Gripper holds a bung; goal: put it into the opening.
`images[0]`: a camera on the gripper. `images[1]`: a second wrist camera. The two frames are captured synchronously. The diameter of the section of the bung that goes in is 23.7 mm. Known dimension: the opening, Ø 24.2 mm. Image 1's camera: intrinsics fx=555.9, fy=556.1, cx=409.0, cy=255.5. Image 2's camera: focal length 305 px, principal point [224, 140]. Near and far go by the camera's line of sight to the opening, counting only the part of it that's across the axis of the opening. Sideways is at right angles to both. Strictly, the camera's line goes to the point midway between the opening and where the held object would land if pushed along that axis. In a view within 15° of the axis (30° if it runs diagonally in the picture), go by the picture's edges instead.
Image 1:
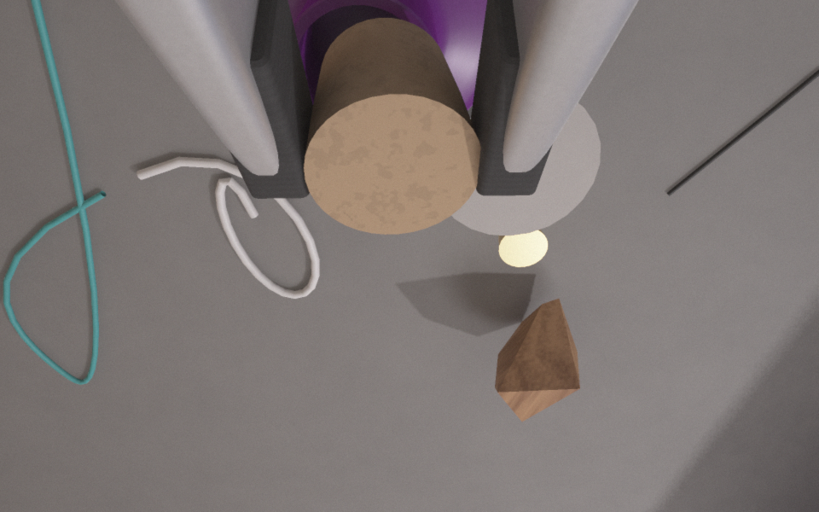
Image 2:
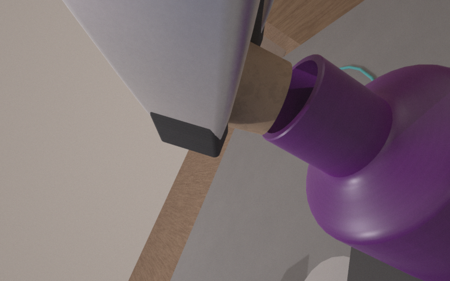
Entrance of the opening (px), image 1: [361, 77]
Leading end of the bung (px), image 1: [384, 79]
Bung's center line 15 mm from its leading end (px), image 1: [390, 132]
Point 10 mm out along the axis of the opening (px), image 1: [358, 98]
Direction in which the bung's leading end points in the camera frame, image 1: [-0.09, -0.75, 0.66]
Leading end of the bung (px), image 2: [274, 98]
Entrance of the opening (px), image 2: [288, 96]
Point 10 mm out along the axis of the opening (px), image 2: [260, 79]
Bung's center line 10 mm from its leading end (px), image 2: [240, 86]
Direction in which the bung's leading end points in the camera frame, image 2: [0.94, 0.32, 0.14]
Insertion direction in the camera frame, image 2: [0.85, 0.45, 0.28]
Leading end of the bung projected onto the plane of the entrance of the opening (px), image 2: [287, 106]
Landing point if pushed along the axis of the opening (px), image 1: [385, 70]
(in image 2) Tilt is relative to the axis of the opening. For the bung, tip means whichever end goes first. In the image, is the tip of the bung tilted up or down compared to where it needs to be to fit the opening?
up
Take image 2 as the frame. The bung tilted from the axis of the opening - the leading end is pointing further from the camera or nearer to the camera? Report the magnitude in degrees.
6 deg nearer
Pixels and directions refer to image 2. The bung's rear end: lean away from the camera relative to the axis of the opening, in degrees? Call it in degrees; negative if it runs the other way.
6
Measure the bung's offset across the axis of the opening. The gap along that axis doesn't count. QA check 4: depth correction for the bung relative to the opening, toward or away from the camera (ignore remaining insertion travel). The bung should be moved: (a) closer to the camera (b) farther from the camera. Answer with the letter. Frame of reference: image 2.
b
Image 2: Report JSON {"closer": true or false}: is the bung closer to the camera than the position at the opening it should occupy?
{"closer": true}
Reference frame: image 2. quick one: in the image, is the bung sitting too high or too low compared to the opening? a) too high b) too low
b
